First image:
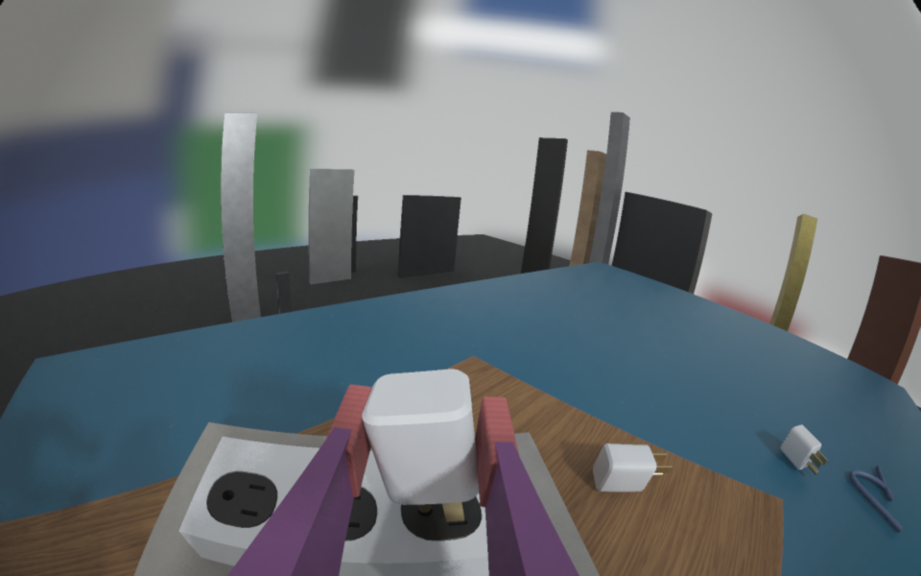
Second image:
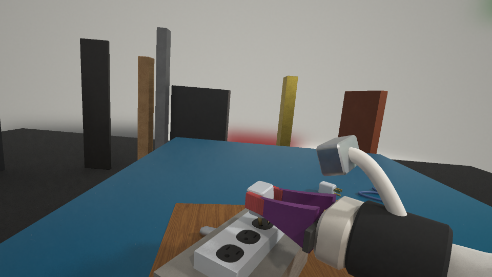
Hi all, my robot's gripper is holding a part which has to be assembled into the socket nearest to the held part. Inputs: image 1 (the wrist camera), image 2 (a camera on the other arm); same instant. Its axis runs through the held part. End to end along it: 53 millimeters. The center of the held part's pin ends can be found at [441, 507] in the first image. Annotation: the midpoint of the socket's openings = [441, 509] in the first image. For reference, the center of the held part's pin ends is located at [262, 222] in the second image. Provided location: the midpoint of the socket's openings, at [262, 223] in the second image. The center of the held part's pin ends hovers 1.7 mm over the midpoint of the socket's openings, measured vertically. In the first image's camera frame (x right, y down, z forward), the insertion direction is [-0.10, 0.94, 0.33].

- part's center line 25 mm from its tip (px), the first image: [431, 461]
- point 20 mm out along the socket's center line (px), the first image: [445, 477]
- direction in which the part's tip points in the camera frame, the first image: [0.10, 0.96, 0.28]
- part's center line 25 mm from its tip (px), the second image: [261, 205]
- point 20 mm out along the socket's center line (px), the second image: [264, 209]
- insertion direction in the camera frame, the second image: [-0.08, 0.98, 0.18]
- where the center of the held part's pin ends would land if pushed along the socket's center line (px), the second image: [262, 223]
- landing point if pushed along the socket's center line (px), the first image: [440, 509]
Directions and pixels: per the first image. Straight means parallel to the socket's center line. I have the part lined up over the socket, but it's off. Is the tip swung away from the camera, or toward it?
Toward the camera.
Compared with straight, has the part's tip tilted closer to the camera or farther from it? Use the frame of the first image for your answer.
Closer to the camera.
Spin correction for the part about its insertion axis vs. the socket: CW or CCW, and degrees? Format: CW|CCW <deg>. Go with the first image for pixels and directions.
CCW 8
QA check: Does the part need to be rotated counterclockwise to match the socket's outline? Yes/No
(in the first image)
Yes
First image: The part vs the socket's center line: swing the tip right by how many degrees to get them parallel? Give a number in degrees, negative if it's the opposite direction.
-12
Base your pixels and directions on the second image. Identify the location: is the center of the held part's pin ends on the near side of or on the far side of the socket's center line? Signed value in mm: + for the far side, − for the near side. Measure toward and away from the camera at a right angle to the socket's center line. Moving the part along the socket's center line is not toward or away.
0
